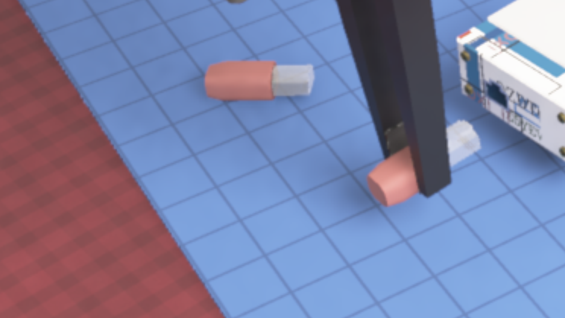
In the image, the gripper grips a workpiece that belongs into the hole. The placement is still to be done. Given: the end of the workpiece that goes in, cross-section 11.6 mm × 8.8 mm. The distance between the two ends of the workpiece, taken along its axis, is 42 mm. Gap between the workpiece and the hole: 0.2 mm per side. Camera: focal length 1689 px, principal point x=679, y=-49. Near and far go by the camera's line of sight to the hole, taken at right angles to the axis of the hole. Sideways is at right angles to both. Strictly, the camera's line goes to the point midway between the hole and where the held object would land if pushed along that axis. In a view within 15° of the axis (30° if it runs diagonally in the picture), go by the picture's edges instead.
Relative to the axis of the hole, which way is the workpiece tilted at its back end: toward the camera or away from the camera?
Away
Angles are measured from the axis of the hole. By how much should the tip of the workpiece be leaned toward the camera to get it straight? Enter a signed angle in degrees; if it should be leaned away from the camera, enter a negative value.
-7°
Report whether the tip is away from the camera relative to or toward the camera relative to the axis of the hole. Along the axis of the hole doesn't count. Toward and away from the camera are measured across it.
Toward
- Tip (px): x=470, y=133
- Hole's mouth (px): x=496, y=95
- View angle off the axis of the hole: 61°
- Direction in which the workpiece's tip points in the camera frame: [0.74, -0.44, 0.50]
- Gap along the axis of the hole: 22.0 mm
